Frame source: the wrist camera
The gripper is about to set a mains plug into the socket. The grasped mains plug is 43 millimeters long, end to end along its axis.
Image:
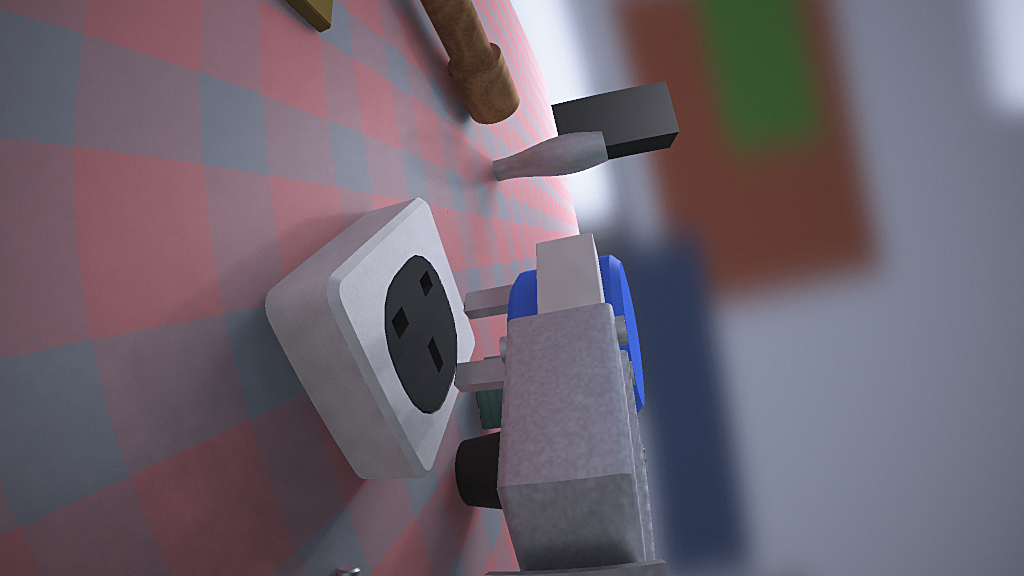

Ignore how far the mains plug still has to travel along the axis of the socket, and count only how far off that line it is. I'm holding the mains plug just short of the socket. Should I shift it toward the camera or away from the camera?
I should shift it toward the camera.
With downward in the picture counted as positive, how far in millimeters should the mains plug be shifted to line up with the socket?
-9 mm
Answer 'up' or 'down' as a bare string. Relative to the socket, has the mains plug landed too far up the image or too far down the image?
down
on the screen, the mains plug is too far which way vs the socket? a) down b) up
a
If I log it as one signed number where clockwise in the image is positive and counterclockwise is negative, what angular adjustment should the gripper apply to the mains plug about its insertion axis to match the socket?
26°
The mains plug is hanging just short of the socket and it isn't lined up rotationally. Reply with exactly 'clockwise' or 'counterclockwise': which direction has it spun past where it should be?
counterclockwise
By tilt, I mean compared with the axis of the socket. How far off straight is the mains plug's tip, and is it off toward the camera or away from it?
5°, away from the camera
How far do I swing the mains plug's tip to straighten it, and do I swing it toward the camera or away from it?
5°, toward the camera
